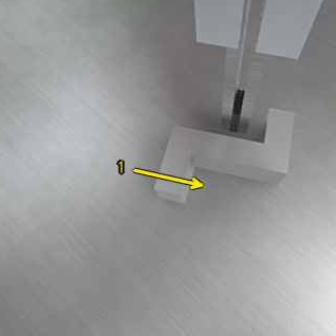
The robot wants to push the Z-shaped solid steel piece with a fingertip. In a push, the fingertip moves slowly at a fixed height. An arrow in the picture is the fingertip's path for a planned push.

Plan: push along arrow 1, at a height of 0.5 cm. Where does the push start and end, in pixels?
From [135, 170] to [201, 185]

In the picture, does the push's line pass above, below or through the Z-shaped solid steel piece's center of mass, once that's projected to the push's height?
Below it

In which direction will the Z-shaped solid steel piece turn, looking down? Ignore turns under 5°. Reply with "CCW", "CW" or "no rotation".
CCW
